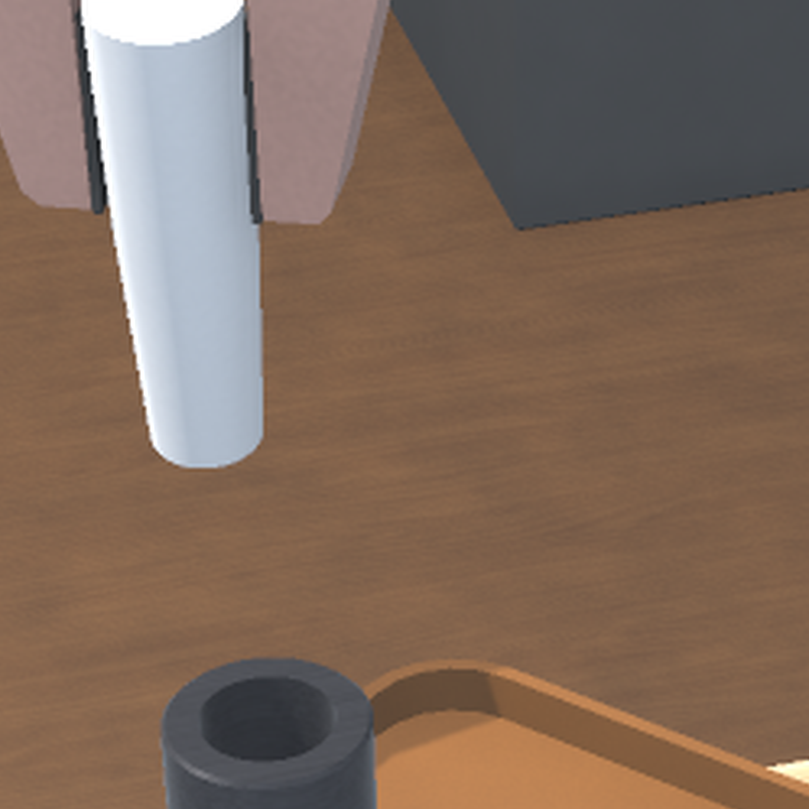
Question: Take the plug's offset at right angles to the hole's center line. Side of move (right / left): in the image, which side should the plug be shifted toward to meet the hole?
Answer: Right
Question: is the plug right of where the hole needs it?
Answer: no
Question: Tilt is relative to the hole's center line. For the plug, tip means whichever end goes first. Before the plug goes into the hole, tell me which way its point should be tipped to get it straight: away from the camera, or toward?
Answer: Toward
